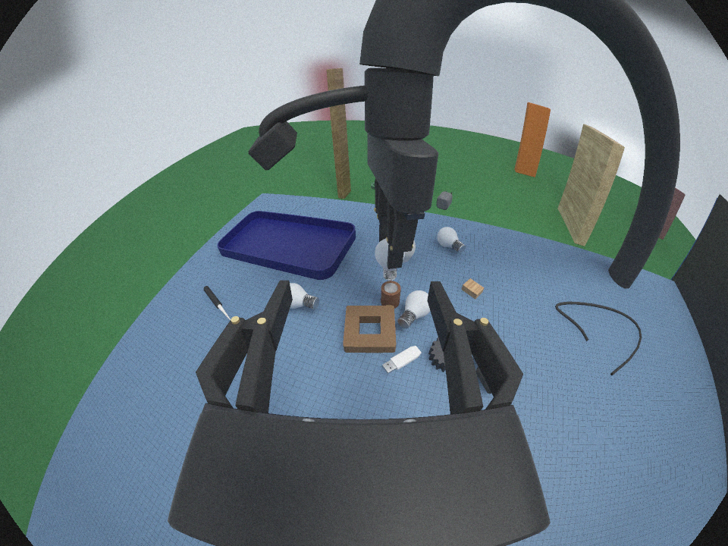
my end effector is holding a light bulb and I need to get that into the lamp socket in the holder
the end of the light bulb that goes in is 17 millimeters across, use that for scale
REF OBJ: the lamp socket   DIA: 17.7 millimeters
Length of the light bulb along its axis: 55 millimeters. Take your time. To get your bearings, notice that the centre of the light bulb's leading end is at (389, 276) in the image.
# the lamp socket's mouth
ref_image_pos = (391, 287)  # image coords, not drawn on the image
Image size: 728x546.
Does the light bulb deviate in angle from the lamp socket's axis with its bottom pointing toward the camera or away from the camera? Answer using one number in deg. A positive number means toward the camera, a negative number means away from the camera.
-1
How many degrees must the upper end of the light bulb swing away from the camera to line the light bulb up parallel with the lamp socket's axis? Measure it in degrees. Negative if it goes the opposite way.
1
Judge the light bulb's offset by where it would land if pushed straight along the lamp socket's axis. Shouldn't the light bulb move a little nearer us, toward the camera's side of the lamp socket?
Yes
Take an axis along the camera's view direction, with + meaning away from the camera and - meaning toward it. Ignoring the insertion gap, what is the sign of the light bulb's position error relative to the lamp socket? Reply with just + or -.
+
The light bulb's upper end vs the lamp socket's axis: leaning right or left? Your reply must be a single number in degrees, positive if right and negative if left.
-2
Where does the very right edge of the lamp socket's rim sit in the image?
(397, 288)
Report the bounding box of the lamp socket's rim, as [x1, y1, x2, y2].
[384, 282, 397, 292]
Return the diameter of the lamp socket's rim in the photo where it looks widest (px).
14
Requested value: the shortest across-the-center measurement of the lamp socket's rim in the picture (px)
10
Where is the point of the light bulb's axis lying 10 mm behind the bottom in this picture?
(389, 270)
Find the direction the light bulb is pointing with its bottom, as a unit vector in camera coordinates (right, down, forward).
[0.08, 0.71, 0.70]
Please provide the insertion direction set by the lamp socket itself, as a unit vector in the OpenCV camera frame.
[0.04, 0.71, 0.70]
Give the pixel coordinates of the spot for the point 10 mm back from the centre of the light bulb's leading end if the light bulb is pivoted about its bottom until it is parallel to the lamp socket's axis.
(390, 270)
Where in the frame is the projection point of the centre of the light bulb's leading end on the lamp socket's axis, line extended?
(391, 278)
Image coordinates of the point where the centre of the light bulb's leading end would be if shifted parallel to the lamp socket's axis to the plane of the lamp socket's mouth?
(389, 285)
